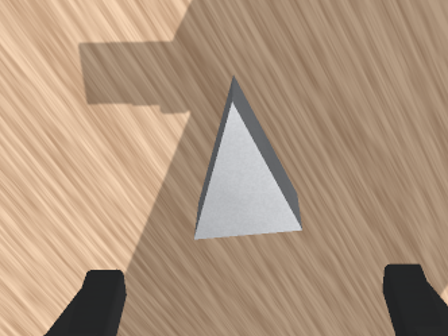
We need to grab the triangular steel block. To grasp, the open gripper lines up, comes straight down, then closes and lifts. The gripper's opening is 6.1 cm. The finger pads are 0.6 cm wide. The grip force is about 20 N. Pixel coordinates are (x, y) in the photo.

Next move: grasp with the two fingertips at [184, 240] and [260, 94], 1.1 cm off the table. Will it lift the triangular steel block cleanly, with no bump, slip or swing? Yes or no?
Yes
